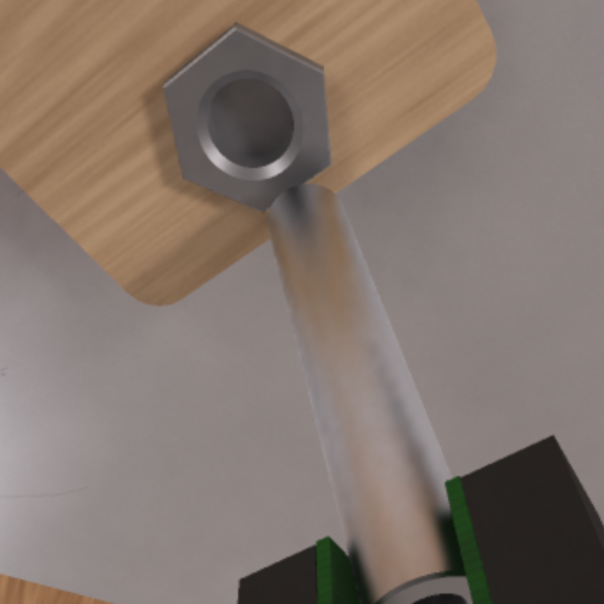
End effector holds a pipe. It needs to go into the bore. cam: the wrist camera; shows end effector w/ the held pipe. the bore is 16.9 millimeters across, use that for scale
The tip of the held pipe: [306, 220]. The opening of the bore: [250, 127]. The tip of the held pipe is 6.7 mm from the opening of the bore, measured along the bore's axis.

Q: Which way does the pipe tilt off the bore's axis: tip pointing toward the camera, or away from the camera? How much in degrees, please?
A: Toward, 6 degrees
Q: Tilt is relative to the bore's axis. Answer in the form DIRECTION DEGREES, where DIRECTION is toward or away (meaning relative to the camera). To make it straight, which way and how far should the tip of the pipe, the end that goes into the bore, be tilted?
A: away 6
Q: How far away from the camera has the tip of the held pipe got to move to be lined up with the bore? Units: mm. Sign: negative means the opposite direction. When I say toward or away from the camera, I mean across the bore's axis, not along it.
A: -15
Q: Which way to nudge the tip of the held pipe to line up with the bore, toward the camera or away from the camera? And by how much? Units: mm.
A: Toward, 15 mm
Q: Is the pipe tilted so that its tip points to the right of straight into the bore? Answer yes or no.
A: no
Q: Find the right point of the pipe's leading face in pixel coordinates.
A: [344, 220]
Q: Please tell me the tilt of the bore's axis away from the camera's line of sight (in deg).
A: 17 degrees
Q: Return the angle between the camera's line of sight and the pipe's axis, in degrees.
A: 31 degrees
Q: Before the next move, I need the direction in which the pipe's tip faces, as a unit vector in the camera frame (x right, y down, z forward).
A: [-0.20, -0.70, 0.68]
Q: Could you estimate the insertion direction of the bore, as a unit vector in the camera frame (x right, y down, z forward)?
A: [-0.06, -0.63, 0.77]
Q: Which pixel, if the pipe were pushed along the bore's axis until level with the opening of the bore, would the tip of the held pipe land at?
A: [305, 207]
